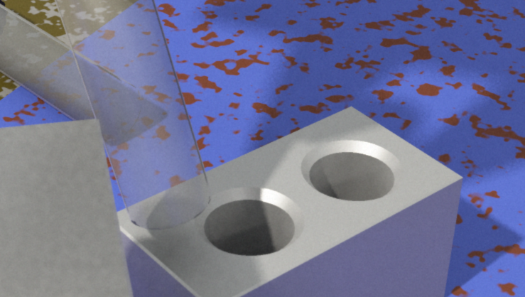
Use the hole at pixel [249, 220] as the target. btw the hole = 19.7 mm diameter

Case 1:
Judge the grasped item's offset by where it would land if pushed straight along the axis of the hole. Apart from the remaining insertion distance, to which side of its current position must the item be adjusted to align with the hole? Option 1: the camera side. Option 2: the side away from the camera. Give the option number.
2
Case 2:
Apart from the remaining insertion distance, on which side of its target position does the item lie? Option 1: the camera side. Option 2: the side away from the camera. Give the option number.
1
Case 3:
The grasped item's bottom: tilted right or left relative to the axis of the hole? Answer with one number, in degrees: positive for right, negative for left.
+15
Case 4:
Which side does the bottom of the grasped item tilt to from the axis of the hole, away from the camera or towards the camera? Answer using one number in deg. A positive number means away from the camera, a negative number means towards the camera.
-7
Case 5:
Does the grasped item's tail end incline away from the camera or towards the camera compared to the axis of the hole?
Away
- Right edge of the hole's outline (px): x=295, y=220
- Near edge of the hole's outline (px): x=250, y=249
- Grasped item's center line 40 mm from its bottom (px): x=115, y=33
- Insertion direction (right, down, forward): [-0.04, 0.81, 0.58]
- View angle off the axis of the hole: 51°
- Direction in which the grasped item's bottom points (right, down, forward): [0.22, 0.85, 0.48]
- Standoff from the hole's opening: 7 mm
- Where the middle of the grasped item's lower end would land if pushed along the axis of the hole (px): x=172, y=234
